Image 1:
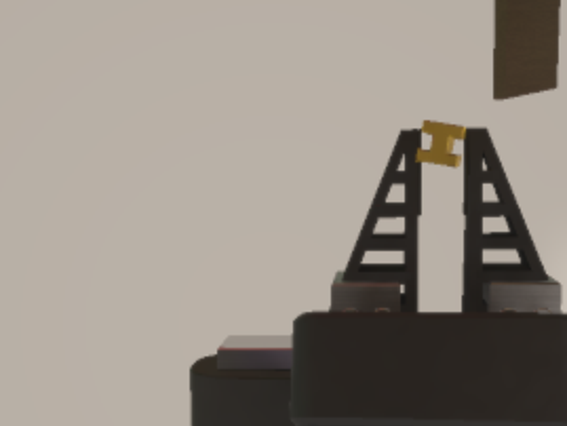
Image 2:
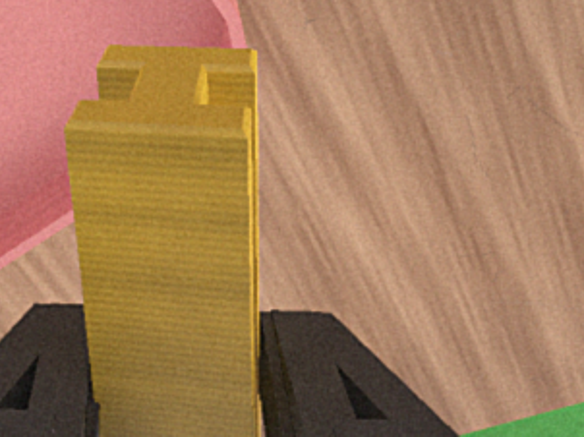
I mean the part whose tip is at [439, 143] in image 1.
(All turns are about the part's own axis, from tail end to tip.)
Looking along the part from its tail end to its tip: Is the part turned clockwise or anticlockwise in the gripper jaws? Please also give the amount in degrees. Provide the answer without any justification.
10 degrees anticlockwise
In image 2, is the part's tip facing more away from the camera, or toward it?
Toward
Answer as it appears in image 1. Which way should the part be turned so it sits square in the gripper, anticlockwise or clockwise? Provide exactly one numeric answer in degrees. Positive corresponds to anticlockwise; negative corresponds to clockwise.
+10
